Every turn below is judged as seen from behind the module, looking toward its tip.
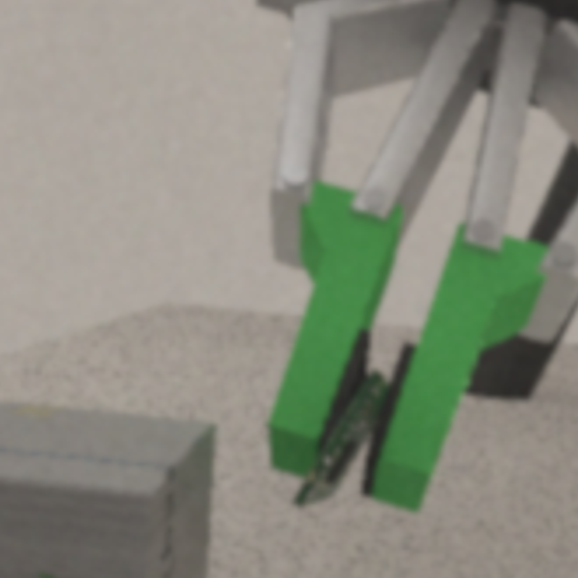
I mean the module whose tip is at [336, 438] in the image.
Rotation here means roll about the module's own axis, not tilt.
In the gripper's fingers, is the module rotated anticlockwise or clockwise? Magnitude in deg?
15 degrees anticlockwise
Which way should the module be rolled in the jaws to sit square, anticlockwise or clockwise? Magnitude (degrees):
15 degrees clockwise
